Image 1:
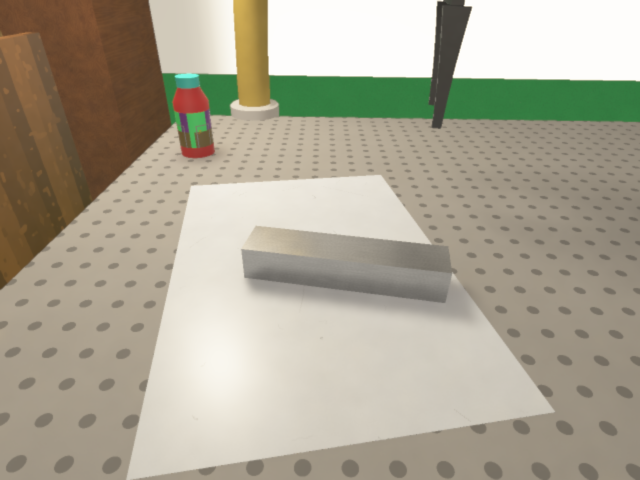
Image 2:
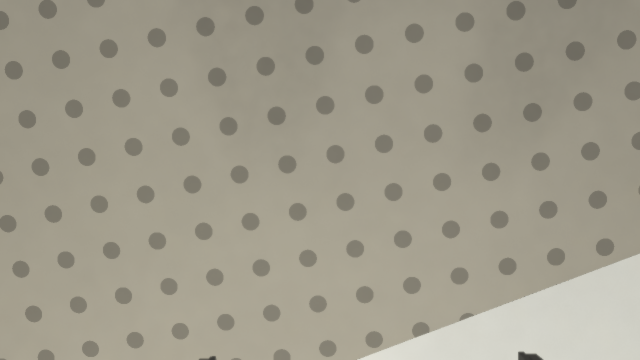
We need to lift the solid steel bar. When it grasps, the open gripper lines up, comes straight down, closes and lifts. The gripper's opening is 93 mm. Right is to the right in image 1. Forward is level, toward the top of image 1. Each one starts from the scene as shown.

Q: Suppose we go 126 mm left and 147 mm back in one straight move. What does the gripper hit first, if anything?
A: Nothing

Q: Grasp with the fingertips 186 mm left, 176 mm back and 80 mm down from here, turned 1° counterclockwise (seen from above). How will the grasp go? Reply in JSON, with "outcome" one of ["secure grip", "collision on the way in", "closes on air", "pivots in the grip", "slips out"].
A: {"outcome": "pivots in the grip"}

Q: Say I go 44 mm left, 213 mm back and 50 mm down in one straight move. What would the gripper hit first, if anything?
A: Nothing

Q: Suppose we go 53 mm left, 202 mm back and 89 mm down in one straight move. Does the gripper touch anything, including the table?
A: Yes.

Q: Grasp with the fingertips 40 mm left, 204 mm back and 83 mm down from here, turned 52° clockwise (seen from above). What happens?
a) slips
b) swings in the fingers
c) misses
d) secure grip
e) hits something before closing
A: a

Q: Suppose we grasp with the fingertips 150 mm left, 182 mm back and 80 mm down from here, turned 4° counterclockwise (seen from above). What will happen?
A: It swings in the fingers, since they grip too far from its center of mass.

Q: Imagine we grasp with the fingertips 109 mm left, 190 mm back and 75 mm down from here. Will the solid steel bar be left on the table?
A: No

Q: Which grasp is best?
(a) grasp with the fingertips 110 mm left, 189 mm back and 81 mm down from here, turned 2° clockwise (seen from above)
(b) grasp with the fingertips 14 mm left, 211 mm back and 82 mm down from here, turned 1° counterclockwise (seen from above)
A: (a)

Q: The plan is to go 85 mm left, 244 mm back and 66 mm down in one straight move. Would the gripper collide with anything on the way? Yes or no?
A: Yes

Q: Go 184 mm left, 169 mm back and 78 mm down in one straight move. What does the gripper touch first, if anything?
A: The solid steel bar

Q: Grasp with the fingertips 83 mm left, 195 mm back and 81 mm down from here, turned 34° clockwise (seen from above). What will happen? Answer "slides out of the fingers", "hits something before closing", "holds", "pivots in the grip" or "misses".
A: pivots in the grip

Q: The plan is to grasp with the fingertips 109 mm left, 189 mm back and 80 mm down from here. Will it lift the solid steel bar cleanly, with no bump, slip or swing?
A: Yes

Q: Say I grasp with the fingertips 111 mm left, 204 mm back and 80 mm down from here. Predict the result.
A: It's held firmly, and lifts cleanly.
